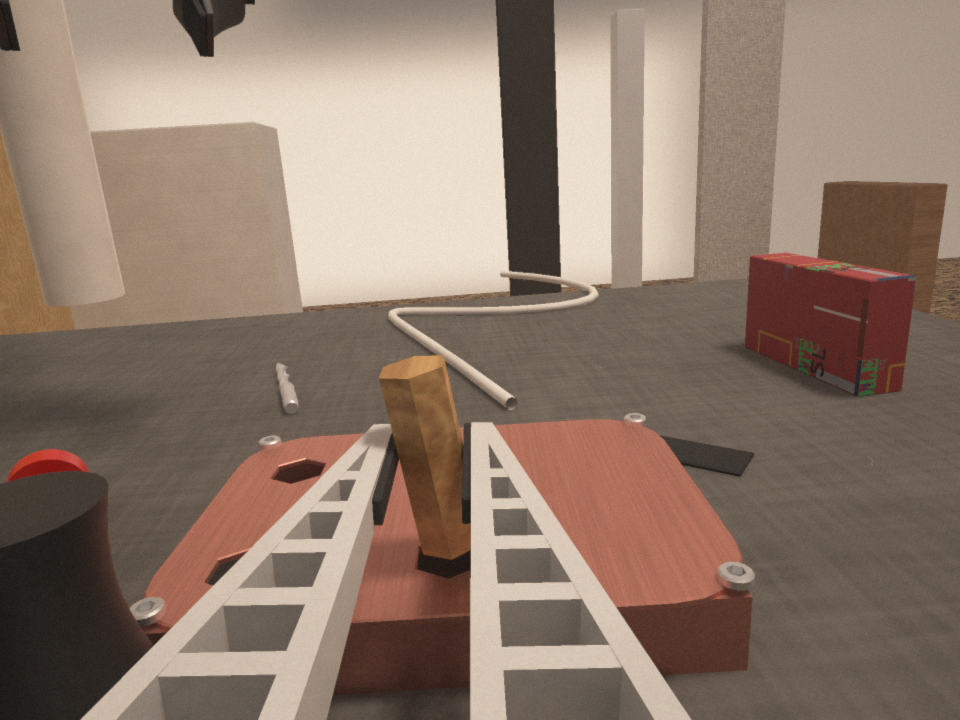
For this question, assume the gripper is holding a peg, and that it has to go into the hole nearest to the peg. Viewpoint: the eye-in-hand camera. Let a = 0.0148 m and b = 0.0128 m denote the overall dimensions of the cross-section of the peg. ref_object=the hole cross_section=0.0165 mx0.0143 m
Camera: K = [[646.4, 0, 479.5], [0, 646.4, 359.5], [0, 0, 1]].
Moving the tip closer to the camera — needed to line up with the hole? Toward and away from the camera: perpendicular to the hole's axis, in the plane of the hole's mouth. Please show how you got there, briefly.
Tip at (452, 539), hole at (449, 555)
Gap along the axis ≈ 3.4 mm
Pushed straight in, it lands at (453, 553)
Its miss has a component of 1.8 px farther from the camera
Scale that way ≈ 2.56 px/mm
Offset = 1.8 / 2.56 = 0.7 mm
So: yes

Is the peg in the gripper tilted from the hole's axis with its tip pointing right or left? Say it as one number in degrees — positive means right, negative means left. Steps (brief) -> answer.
Tip at (452, 539)
30 mm back along its center line: (423, 416)
If it were straight, that would be at (442, 413)
The difference has a component of 18.6 px left
At about 4.82 px/mm, that's 18.6 / 4.82 = 3.9 mm
Its tail end leans asin(3.9 / 30) = 7° that way, so its tip points right
So: 7
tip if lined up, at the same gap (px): (448, 541)
